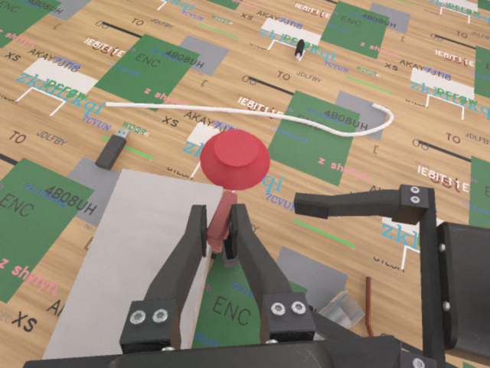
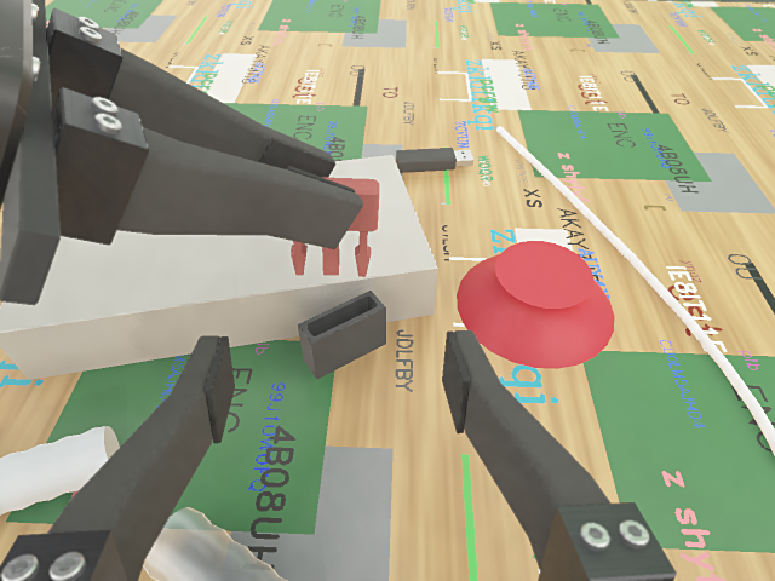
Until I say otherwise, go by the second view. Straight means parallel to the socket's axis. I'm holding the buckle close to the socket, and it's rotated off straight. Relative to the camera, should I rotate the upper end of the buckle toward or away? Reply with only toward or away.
toward
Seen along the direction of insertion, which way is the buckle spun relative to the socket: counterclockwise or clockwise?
It's spun clockwise.
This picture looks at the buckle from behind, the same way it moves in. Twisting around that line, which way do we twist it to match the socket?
Counterclockwise.
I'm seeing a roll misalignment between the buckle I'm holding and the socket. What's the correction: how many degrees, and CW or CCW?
32° CCW
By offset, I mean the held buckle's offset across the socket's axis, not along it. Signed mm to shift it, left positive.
-3 mm
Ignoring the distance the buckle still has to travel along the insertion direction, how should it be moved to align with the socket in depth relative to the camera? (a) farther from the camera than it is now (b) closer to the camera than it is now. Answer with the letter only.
b
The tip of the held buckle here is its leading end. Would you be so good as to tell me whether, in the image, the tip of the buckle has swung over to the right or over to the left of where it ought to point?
It has swung 3° over to the left.
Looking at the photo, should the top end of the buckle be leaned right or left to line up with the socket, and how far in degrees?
Left, 3°
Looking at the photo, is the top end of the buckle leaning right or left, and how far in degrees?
Right, 3°
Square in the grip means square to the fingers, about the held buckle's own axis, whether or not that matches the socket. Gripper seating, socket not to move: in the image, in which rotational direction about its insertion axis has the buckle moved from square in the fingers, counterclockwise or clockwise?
Clockwise
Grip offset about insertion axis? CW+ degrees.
+23°
